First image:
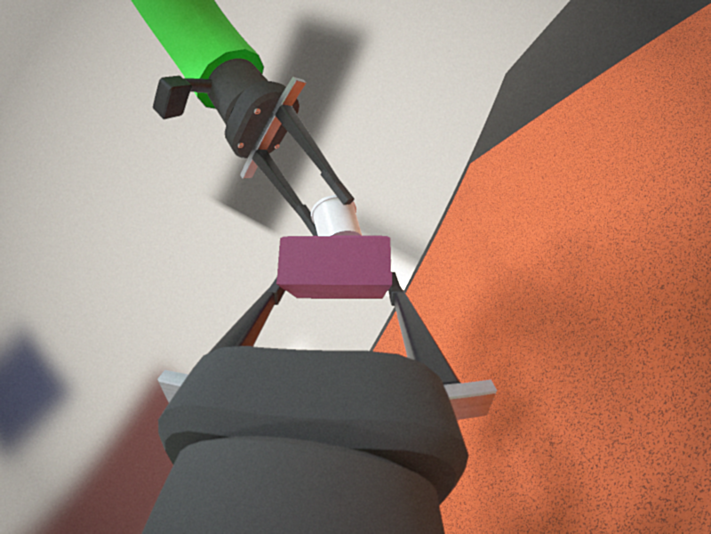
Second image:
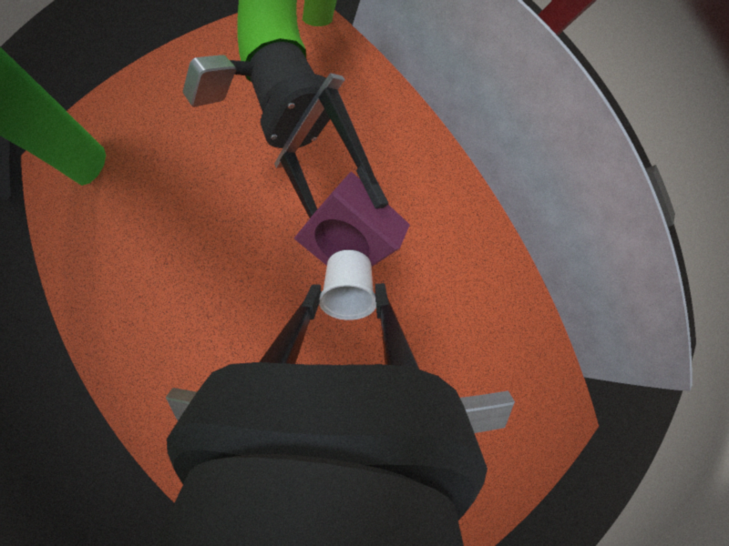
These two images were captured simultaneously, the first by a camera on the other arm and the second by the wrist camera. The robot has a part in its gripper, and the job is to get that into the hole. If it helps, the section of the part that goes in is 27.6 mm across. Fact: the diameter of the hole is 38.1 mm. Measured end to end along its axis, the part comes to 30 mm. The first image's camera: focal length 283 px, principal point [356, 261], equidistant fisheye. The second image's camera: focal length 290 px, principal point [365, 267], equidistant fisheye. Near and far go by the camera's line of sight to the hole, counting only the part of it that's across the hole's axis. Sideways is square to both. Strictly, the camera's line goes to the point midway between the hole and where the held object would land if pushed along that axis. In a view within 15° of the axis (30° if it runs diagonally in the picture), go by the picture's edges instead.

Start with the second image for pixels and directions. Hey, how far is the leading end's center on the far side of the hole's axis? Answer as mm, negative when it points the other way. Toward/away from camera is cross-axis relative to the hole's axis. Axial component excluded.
5.4
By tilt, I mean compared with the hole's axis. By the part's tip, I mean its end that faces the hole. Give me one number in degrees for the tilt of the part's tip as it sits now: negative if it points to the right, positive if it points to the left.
+19°
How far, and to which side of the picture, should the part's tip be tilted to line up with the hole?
19° to the right
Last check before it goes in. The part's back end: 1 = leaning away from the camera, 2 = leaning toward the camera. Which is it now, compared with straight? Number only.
2
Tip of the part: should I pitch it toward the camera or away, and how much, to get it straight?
Toward, 10°
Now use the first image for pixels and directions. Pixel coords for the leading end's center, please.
[342, 244]
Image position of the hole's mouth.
[336, 249]
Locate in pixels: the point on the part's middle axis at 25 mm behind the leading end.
[334, 216]
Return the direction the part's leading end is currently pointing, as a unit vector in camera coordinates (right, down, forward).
[0.24, 0.82, -0.52]
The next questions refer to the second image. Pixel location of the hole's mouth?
[341, 243]
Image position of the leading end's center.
[349, 266]
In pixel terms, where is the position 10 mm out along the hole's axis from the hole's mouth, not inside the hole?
[334, 254]
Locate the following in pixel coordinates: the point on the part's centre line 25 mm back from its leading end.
[348, 297]
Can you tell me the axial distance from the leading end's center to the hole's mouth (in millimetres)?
7.7 mm
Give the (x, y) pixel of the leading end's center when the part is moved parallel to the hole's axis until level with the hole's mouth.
[353, 258]
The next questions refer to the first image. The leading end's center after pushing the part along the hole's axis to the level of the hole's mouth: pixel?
[342, 255]
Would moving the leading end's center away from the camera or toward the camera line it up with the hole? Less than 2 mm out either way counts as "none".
toward
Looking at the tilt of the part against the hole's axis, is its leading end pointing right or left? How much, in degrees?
right, 13°
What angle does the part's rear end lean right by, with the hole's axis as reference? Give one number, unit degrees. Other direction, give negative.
-13
